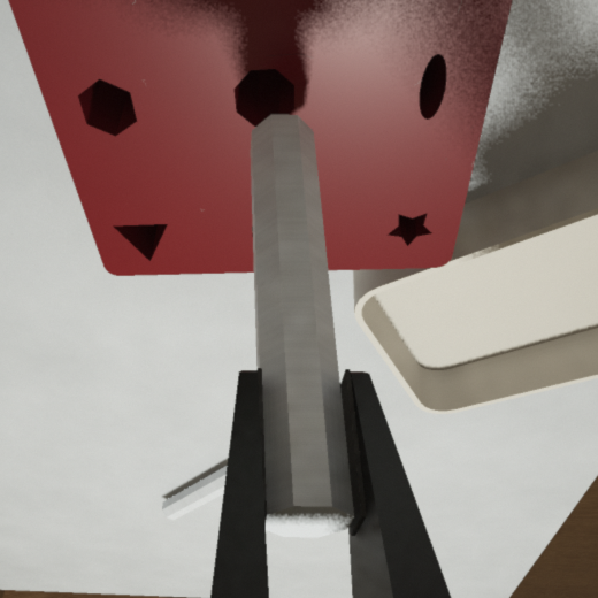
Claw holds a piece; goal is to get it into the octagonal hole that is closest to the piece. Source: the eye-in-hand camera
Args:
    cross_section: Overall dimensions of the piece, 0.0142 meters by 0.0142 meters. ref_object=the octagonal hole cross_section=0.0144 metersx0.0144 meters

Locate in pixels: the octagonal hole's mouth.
(264, 98)
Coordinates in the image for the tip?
(281, 141)
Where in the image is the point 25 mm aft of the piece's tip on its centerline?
(286, 218)
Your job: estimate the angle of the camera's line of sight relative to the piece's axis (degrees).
37.9
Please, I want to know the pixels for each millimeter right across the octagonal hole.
4.1
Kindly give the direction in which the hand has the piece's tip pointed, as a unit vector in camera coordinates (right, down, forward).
[0.00, -0.86, 0.50]
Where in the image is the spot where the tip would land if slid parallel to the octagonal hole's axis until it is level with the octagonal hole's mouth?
(283, 106)
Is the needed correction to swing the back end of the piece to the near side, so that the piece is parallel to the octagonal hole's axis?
Yes
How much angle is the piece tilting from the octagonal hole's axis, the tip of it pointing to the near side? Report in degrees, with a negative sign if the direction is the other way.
3.4
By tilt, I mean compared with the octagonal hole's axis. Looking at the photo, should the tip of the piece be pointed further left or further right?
It should be pointed further right.
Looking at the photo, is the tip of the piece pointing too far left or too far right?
It's pointing too far left.
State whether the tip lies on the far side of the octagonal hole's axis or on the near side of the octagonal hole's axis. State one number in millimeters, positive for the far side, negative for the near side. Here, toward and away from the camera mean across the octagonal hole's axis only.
2
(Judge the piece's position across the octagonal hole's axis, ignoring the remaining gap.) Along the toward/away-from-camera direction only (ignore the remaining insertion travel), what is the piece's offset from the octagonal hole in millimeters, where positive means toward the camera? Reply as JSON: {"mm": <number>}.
{"mm": -2}
